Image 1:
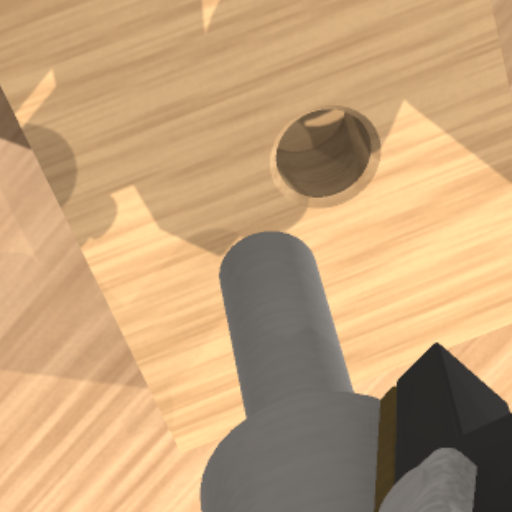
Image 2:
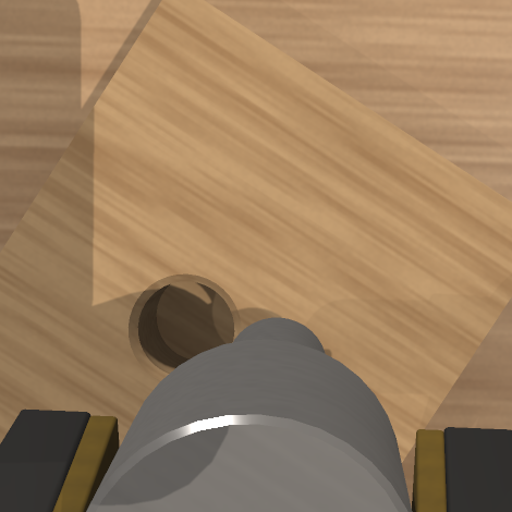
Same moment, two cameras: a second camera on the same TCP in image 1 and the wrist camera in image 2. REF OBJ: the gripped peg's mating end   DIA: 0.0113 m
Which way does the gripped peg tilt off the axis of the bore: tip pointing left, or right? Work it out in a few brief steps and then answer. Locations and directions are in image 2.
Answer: Tip at [276, 367]
30 mm back along its center line: [266, 447]
If it were straight, that would be at [245, 425]
The difference has a component of 20.2 px right
At about 11.32 px/mm, that's 20.2 / 11.32 = 1.8 mm
Its back end leans asin(1.8 / 30) = 3° that way, so its tip points left
Final answer: Left

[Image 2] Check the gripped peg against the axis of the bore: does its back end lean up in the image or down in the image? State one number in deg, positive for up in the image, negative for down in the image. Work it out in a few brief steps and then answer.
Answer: Tip at [276, 367]
30 mm back along its center line: [266, 447]
If it were straight, that would be at [245, 425]
The difference has a component of 22.8 px down in the image
At about 11.19 px/mm, that's 22.8 / 11.19 = 2.0 mm
Its back end leans asin(2.0 / 30) = 4° that way, so its tip points up in the image
Final answer: -4

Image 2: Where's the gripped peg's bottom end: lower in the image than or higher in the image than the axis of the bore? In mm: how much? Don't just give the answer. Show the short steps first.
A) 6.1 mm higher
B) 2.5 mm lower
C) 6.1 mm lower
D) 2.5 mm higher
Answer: Tip at [276, 367], bore at [184, 330]
Gap along the axis ≈ 11.5 mm
Pushed straight in, it lands at [285, 350]
Its miss has a component of 20.5 px down in the image
Scale that way ≈ 8.17 px/mm
Offset = 20.5 / 8.17 = 2.5 mm
Final answer: B

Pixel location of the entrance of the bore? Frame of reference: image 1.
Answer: [325, 158]

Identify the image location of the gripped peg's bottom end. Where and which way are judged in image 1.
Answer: [268, 273]

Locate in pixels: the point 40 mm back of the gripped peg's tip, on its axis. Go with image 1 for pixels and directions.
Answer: [324, 503]

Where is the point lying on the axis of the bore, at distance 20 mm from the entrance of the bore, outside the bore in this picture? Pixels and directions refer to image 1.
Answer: [371, 244]

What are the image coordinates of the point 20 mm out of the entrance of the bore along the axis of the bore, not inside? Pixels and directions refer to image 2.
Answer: [153, 357]

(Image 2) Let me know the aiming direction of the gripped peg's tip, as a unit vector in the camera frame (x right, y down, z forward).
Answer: [-0.07, -0.12, 0.99]

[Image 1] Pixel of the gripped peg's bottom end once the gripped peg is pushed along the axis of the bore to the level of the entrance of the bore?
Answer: [247, 222]

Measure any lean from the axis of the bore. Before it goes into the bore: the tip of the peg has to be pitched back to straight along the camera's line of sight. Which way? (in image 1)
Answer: Toward the lens

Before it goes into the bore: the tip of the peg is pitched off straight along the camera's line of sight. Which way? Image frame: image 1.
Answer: Away from the lens
